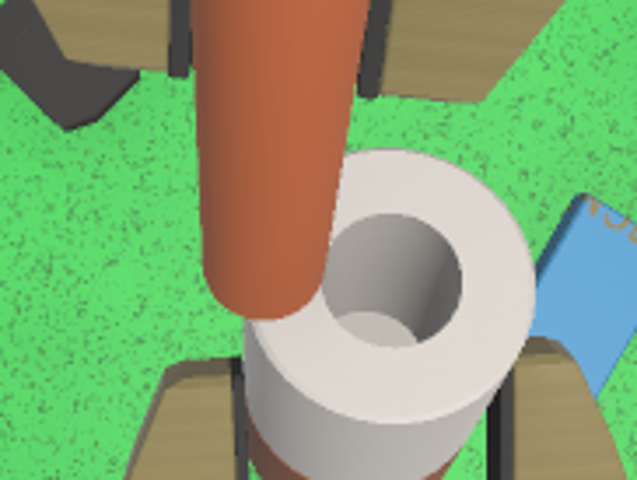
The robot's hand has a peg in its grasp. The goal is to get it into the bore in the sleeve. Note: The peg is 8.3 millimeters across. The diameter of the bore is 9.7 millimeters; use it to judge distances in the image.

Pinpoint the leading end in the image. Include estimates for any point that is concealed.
(263, 262)
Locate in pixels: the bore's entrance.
(392, 279)
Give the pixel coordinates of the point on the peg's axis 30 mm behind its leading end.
(276, 53)
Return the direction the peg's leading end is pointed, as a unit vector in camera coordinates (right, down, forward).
[0.00, 0.39, 0.92]
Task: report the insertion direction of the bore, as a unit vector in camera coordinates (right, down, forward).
[0.00, 0.39, 0.92]
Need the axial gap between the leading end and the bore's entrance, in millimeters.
1.1 mm
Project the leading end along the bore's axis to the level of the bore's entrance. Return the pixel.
(263, 267)
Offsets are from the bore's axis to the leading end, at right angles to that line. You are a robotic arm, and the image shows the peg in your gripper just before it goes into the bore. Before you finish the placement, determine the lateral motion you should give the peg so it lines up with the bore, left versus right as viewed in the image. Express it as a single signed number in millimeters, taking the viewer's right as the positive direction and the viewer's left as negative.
+8.8 mm
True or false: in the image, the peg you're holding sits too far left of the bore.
True
